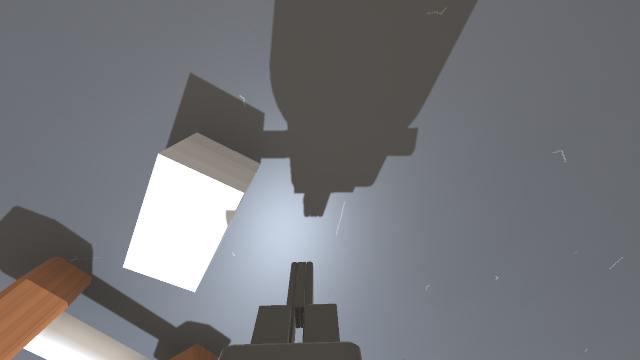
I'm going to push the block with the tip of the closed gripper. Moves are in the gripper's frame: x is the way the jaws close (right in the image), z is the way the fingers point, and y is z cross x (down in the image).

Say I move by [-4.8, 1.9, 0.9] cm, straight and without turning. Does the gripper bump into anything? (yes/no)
no
